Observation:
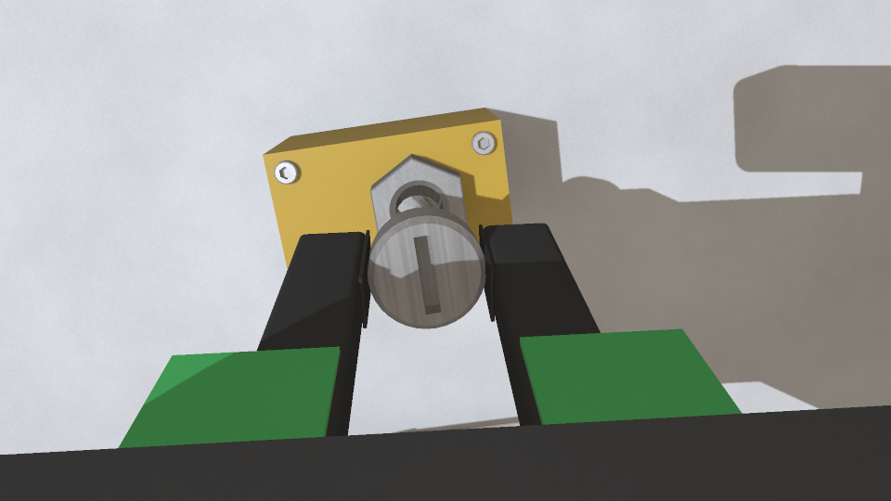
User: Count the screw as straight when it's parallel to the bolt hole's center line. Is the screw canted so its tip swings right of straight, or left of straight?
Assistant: Left
